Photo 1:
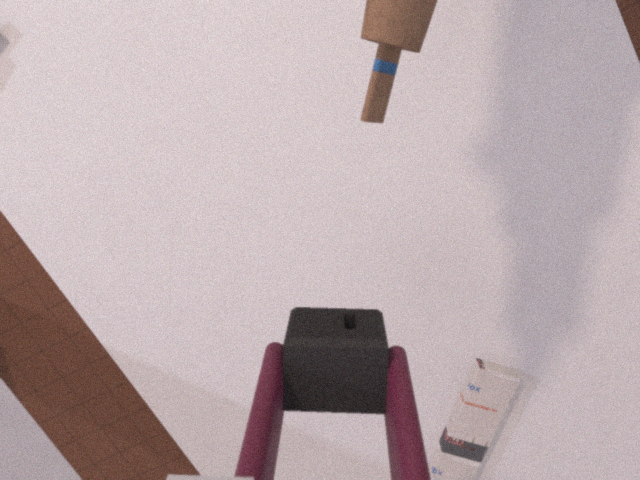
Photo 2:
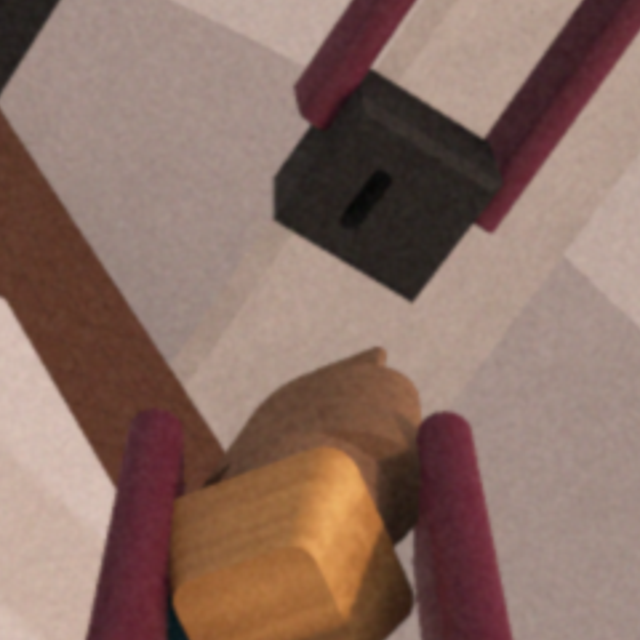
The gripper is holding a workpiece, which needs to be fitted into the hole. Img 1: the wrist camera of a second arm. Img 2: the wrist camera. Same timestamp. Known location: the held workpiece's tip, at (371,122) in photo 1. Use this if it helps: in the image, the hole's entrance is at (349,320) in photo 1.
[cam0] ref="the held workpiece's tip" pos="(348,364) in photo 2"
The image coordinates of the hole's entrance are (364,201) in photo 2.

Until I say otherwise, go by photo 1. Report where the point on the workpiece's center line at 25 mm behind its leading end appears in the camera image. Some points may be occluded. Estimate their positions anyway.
(397,18)

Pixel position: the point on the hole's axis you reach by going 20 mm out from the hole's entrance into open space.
(351,248)

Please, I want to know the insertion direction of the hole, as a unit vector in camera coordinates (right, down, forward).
[-0.02, 0.97, 0.25]

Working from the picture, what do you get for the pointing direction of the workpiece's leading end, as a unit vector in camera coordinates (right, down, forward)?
[-0.22, 0.93, 0.29]

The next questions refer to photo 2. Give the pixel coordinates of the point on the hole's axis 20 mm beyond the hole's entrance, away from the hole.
(372,256)

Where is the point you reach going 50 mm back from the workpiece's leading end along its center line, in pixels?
(291,548)

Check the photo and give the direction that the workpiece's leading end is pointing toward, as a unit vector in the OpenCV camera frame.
[0.17, -0.21, 0.96]

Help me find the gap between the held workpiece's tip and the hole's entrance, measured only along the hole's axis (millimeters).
52.4 mm

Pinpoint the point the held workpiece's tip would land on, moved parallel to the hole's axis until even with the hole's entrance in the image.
(334,198)

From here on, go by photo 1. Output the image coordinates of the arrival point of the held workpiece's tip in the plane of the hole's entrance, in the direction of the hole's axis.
(364,318)

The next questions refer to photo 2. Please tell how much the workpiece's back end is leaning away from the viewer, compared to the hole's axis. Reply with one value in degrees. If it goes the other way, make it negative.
-9.5

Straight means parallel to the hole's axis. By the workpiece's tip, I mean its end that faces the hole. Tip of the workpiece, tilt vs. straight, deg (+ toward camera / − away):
-9.5°

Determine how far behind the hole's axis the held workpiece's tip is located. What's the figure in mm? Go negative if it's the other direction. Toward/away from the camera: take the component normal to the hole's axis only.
-0.9

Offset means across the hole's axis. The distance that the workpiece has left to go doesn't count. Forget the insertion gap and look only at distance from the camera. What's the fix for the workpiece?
Move it away from the camera.

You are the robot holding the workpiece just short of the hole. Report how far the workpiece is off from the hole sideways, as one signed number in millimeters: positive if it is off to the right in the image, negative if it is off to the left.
-4.5 mm

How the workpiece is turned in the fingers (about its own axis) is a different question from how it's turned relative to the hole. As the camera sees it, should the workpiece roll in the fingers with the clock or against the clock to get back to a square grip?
with the clock

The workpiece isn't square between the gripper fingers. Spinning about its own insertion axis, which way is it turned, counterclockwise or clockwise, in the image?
counterclockwise

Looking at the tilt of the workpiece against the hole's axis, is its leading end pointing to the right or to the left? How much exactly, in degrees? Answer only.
Right, 7.6 degrees

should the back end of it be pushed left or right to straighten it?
right

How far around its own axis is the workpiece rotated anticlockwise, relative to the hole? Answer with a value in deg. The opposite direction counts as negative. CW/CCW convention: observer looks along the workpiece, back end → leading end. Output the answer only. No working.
-31.6

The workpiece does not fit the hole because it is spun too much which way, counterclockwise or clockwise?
clockwise
